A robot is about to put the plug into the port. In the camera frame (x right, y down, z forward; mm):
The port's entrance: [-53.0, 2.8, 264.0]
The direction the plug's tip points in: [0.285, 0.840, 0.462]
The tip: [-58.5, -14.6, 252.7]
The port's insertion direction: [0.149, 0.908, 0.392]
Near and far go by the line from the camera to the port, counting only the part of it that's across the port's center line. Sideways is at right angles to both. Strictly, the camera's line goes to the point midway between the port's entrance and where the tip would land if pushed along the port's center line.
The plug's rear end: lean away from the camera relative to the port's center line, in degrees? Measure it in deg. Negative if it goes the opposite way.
-3

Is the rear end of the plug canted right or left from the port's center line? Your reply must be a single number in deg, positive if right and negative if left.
-9

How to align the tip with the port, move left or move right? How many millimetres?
3.3 mm right

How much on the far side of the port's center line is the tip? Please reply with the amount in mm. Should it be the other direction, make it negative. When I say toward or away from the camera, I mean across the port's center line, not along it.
-2.6
